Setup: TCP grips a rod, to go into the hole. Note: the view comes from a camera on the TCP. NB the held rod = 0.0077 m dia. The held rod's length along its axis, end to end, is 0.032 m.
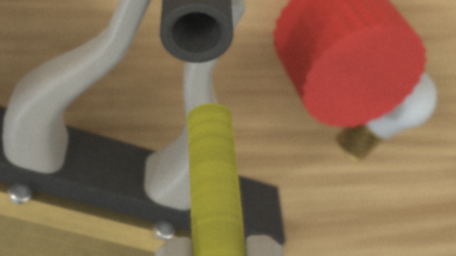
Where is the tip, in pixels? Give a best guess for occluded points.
(209, 117)
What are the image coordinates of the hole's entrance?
(196, 35)
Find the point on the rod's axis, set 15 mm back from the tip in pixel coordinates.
(214, 192)
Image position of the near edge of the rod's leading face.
(209, 103)
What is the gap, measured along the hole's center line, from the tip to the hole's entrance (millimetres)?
6
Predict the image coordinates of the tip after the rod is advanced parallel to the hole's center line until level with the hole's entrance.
(209, 92)
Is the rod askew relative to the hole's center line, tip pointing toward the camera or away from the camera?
toward
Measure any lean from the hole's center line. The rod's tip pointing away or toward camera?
toward
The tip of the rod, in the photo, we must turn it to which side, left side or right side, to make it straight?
right
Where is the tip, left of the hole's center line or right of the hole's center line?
right
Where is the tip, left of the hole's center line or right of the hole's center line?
right
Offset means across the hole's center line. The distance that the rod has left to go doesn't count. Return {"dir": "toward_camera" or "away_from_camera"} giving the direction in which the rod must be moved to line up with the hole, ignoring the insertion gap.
{"dir": "toward_camera"}
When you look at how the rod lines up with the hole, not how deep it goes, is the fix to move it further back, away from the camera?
No
